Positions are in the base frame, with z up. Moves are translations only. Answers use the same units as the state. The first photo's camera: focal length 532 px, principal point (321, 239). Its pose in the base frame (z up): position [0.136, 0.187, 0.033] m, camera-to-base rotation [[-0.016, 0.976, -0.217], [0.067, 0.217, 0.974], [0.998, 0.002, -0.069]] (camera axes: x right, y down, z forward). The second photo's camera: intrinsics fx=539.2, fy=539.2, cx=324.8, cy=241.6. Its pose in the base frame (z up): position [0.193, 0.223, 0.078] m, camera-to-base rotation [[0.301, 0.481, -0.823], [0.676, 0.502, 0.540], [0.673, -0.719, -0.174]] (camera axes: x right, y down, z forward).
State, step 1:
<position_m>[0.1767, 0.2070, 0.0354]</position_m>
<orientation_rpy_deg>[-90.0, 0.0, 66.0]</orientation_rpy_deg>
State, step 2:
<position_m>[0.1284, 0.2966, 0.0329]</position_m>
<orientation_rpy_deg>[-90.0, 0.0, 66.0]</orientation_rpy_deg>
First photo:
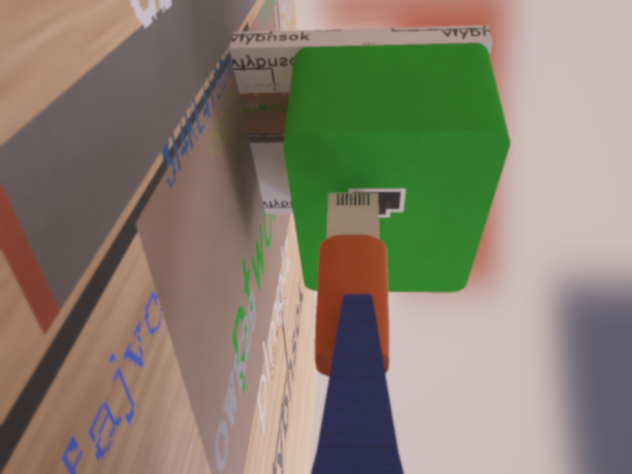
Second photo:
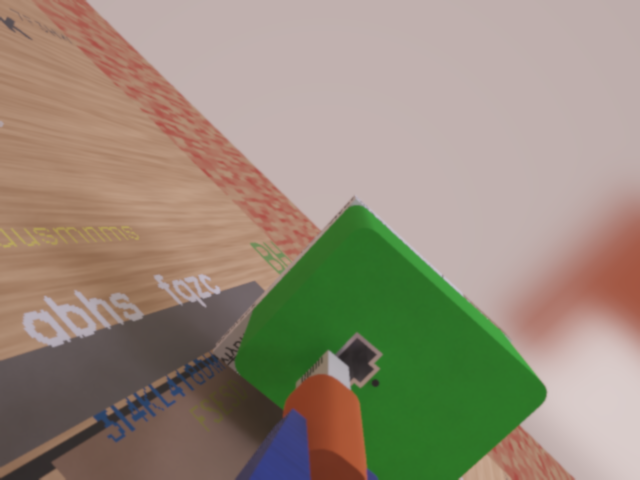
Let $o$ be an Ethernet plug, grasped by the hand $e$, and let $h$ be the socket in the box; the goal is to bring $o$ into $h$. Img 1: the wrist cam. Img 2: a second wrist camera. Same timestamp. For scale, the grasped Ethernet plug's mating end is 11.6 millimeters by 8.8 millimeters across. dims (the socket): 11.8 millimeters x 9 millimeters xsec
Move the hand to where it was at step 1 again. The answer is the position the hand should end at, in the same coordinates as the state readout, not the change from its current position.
[0.1767, 0.2070, 0.0354]
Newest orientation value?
[-90.0, 0.0, 66.0]
